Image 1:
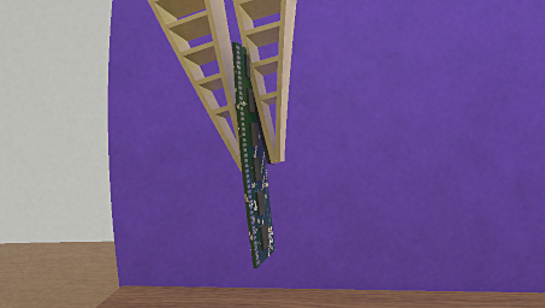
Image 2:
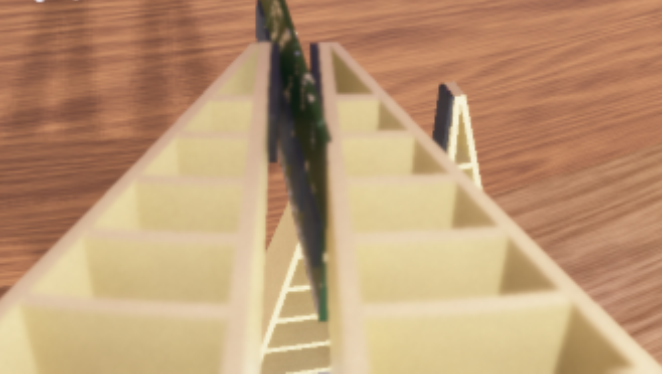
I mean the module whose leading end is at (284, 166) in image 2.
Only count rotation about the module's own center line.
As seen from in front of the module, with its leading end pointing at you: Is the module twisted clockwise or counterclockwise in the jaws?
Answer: clockwise

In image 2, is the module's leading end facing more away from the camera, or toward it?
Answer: away

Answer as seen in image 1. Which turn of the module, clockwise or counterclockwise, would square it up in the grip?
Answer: counterclockwise

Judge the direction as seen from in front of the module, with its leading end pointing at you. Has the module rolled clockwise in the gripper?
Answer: yes

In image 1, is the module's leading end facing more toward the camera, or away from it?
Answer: toward

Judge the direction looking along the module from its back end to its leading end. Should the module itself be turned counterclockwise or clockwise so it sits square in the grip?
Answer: clockwise
